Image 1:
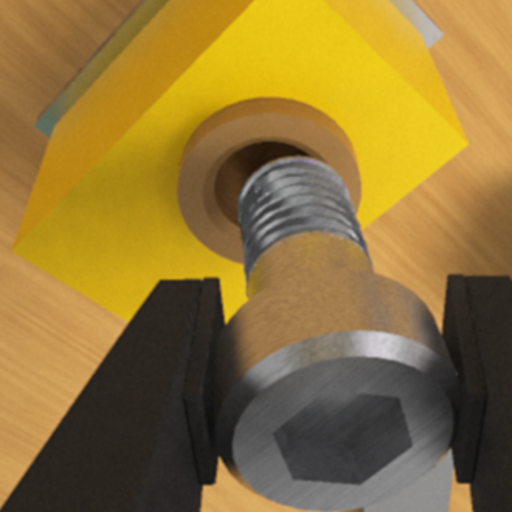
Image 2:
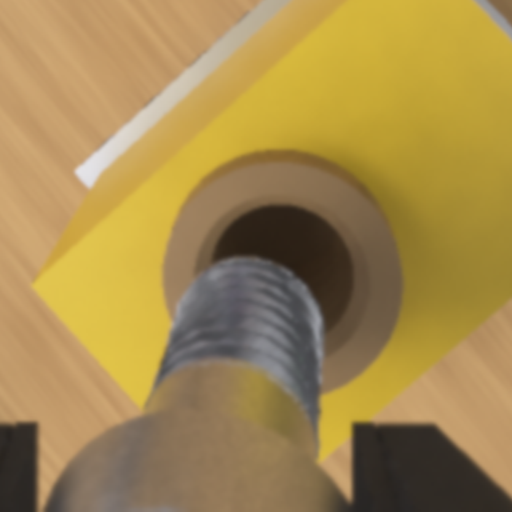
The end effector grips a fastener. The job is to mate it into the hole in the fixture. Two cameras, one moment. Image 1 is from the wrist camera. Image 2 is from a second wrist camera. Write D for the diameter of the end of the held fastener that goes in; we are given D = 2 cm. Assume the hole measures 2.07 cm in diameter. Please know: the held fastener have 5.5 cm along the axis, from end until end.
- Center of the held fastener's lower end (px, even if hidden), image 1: [293, 203]
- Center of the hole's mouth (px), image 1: [270, 195]
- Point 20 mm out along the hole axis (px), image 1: [274, 263]
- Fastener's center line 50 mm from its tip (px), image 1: [337, 409]
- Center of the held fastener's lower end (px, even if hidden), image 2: [250, 324]
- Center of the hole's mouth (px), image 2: [281, 281]
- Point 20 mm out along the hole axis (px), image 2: [279, 357]
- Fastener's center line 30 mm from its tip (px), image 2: [219, 485]
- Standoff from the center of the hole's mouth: 7.0 mm
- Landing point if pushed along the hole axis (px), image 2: [252, 299]
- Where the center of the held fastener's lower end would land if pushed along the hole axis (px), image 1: [291, 181]

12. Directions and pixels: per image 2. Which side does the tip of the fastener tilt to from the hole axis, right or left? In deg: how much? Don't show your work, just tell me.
Right, 3°

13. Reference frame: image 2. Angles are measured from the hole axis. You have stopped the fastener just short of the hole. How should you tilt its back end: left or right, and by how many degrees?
Right, 3°

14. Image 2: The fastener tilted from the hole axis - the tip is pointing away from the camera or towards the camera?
Towards

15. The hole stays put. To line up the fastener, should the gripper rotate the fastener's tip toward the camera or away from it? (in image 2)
Rotate the tip 3° away from the camera.

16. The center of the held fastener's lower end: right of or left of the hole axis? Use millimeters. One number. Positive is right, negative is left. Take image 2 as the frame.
-3.9

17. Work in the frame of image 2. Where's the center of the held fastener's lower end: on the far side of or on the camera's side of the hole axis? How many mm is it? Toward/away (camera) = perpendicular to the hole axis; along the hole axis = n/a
Far side, 3.0 mm

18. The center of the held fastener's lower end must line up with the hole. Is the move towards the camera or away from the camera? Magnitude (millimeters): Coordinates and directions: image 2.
Towards, 3.0 mm

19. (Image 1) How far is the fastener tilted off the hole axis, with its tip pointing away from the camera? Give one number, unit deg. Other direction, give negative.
3

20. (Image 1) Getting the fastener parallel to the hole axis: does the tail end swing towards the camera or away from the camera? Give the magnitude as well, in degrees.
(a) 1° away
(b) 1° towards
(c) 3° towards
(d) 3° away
d

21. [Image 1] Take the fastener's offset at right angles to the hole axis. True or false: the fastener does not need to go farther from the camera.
False

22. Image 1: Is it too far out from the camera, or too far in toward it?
Too far in toward the camera, 2.7 mm.
